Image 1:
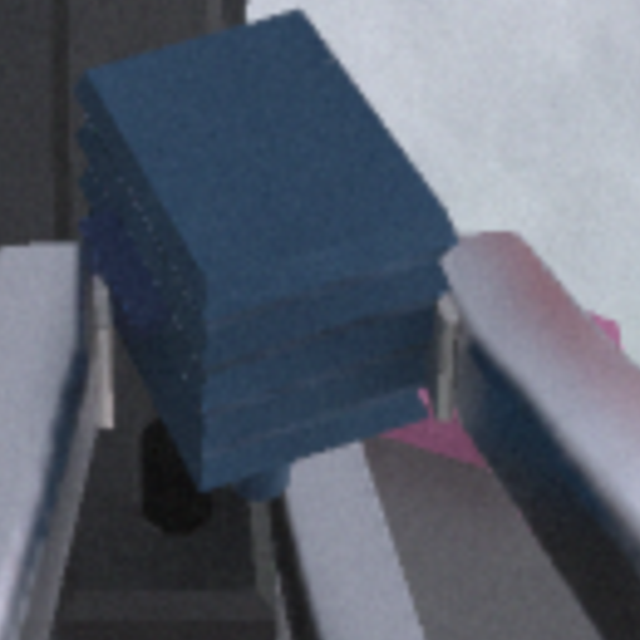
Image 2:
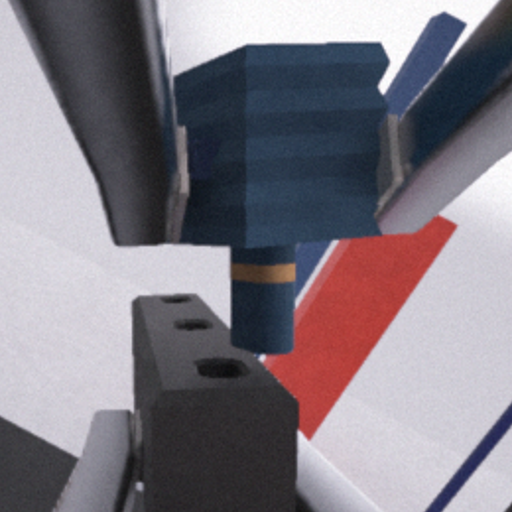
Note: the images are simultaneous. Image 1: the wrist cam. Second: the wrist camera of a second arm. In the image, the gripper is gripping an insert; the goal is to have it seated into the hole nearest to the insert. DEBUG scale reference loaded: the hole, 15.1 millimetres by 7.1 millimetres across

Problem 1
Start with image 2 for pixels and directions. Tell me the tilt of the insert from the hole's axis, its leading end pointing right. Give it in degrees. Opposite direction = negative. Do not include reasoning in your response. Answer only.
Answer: 1
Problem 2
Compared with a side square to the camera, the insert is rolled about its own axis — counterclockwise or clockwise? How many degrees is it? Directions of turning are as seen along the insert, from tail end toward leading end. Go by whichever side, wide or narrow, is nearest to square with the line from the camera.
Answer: 30° counterclockwise
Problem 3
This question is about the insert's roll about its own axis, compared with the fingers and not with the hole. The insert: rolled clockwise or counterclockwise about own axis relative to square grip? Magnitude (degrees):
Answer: 20° counterclockwise
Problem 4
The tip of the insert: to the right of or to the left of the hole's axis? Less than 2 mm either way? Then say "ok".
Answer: right
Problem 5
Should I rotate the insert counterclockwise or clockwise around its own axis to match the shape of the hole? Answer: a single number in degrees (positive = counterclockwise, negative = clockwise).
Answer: -20
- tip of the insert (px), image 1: (242, 449)
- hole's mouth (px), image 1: (175, 469)
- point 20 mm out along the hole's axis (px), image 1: (180, 343)
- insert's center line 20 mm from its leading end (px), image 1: (248, 319)
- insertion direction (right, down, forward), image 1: [0.09, 0.64, 0.76]
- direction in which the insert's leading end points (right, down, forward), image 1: [0.11, 0.64, 0.76]
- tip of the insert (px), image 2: (261, 348)
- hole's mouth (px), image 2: (220, 367)
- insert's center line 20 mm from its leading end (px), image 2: (261, 223)
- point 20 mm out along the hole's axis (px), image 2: (221, 244)
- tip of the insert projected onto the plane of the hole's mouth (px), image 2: (260, 365)
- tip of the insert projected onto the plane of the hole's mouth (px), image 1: (241, 466)
